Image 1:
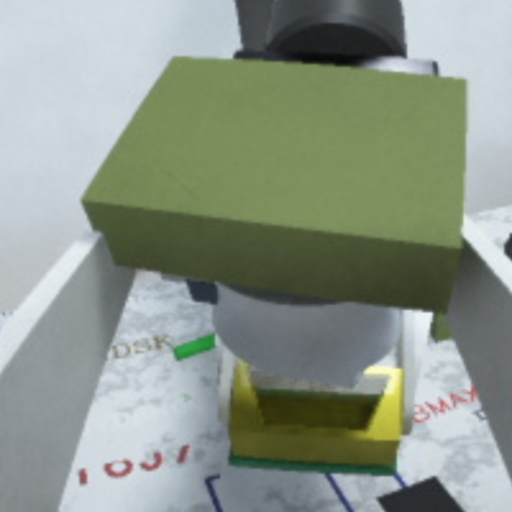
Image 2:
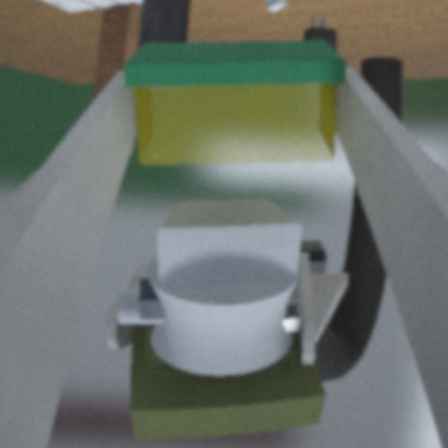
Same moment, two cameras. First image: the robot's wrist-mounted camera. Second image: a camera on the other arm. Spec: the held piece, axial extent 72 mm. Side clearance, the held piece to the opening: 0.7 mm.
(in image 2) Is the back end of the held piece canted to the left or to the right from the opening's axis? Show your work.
Tip at [227, 212]
50 mm back along its center line: [222, 345]
If it were straight, that would be at [232, 346]
The difference has a component of 10.0 px to the left
At about 3.19 px/mm, that's 10.0 / 3.19 = 3.1 mm
Its back end leans asin(3.1 / 50) = 4° that way, so its tip points to the right
So: left

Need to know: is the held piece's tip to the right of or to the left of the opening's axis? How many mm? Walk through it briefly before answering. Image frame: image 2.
Tip at [227, 212], opening at [236, 146]
Gap along the axis ≈ 17.9 mm
Pushed straight in, it lands at [225, 150]
Its miss has a component of 10.8 px to the left
Scale that way ≈ 3.94 px/mm
Offset = 10.8 / 3.94 = 2.7 mm
So: 2.7 mm left

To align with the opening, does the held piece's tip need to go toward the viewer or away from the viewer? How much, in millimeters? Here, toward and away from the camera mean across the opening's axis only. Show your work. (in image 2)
Image 2: tip at [227, 212], opening at [236, 146]
Image 1: tip at [308, 356], opening at [316, 399]
Let g be the gap along the axis, d the offset away from image 2's camera, and s the offset to the right in image 2
s ≈ -2.7 mm
In image 2 it looks 17.8 mm out along the axis: 0.93 g - 0.37 d = 17.8
In image 1 it looks 10.7 mm out along the axis: 0.44 g - 0.9 d - 0.01 s = 10.7
Solving: g = 17.9 mm, d = -3.1 mm
So: 3.1 mm away

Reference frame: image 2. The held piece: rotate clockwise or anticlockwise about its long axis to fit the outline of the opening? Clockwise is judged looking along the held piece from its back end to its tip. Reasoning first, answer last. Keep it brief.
Across its tip, its midline runs from [162, 214] to [290, 209]
Matched to the opening, that would run from [162, 209] to [292, 214]
So it's rolled about 8° clockwise
So: anticlockwise

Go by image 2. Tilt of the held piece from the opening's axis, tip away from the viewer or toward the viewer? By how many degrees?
0°

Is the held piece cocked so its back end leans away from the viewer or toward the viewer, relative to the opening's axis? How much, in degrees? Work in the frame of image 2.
0°
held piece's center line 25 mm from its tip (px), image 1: [303, 299]
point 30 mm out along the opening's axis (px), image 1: [320, 342]
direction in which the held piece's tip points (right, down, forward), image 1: [0.05, 0.68, 0.73]
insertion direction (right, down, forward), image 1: [-0.01, 0.68, 0.73]
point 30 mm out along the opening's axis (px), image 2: [238, 244]
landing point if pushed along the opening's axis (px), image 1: [307, 389]
